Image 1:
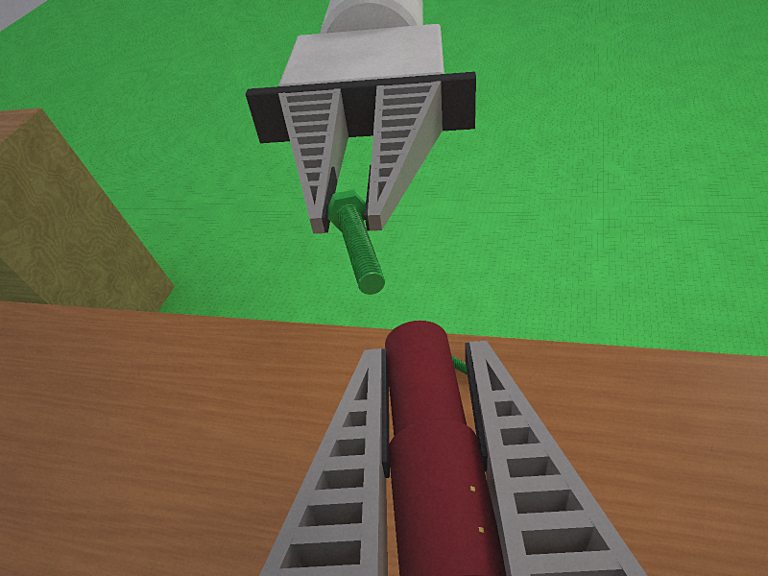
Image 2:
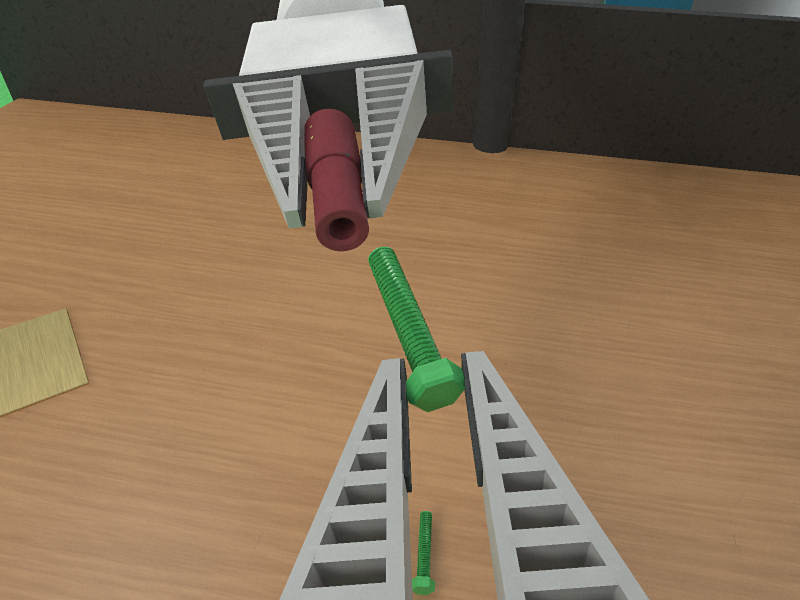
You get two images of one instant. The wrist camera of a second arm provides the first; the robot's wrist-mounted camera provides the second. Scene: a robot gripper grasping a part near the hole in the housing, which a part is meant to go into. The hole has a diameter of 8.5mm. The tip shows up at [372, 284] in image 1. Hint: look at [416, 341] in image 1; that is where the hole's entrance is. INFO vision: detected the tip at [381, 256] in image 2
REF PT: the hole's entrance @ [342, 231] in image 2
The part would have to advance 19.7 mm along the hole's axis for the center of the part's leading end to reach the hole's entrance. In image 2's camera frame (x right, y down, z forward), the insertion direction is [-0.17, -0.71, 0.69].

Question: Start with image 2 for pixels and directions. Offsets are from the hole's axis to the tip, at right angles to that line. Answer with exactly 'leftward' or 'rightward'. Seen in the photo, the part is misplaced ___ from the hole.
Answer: rightward

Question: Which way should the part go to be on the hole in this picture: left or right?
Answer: left

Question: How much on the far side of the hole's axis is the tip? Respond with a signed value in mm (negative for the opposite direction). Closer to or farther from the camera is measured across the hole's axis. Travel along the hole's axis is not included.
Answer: -4.7

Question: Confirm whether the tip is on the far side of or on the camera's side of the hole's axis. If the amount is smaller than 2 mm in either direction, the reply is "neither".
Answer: Camera's side

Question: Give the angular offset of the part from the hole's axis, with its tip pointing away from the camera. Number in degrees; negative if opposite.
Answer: -4.2

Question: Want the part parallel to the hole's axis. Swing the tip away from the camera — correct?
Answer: Yes

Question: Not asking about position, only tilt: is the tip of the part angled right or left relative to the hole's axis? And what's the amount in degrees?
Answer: 8.5° left

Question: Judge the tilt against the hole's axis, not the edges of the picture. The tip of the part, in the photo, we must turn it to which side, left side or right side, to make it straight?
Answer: right

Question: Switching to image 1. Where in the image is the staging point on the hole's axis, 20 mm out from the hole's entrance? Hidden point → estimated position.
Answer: [408, 290]

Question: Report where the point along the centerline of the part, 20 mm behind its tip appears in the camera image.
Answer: [359, 247]

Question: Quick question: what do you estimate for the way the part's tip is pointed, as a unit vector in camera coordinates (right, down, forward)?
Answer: [0.22, 0.58, -0.78]

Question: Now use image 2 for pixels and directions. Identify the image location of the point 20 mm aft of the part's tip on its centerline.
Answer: [403, 308]

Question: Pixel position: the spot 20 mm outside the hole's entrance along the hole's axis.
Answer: [348, 275]

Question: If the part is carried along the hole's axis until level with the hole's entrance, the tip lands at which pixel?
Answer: [372, 214]

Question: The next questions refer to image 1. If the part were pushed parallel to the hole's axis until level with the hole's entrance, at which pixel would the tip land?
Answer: [376, 334]

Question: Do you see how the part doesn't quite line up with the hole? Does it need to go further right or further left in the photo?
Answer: It needs to go further right.
